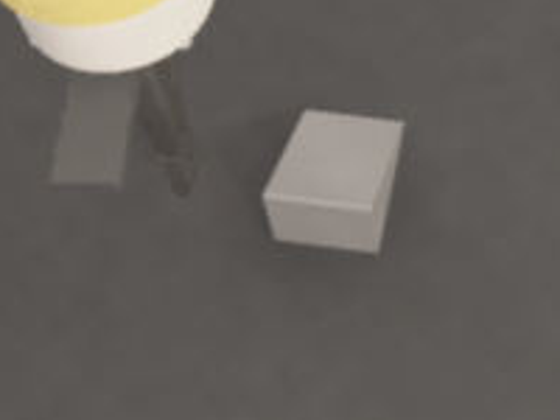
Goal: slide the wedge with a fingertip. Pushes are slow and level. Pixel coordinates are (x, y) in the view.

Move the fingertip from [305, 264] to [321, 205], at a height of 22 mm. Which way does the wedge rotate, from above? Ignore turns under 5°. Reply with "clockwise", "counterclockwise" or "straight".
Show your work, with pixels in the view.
In the view, it goes mostly up.
The center of mass is at [334, 184]. Projected to the push's height, it's at [331, 172].
The push's line passes through the center of mass.
Pushing up, through the center of mass, slides it with almost no turn.
Answer: straight
